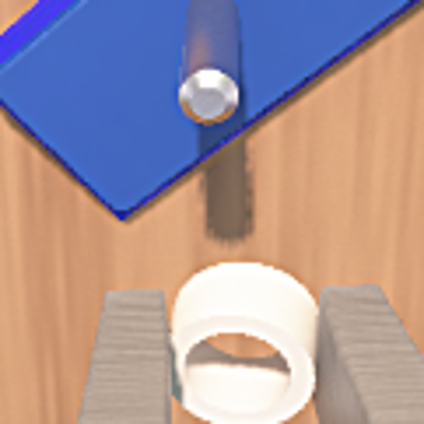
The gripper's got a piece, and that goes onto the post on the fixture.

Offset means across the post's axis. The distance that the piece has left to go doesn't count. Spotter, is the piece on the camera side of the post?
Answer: No

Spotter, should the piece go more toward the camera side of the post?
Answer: Yes

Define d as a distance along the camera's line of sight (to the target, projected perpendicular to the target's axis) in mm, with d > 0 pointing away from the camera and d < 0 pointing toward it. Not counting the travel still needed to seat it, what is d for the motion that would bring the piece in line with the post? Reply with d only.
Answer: -7.0

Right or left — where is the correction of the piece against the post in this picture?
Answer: Left

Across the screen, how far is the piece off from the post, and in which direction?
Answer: 6.3 mm to the right

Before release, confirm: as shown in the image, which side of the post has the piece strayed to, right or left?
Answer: Right

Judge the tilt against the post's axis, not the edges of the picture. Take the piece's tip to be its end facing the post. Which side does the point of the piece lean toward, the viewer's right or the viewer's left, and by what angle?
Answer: The viewer's right, 7°

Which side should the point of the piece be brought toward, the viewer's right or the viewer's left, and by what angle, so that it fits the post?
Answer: The viewer's left, 7°
